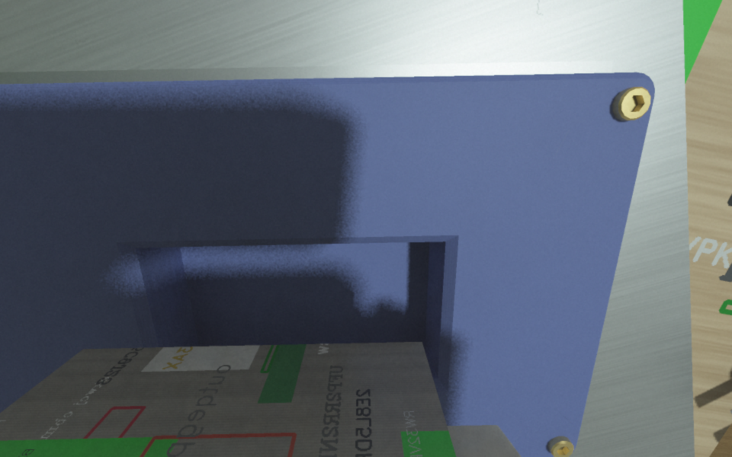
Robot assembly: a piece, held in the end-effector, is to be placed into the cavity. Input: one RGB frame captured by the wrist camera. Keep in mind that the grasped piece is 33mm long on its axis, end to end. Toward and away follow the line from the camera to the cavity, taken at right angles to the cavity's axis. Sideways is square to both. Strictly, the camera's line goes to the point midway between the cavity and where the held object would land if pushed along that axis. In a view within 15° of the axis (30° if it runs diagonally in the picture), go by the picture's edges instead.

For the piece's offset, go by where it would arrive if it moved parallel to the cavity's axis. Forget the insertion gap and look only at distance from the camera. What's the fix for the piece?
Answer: Move it toward the camera.

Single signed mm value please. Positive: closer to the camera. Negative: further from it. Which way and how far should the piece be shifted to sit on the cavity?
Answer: 9.9

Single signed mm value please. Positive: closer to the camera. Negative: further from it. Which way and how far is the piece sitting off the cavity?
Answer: -9.9
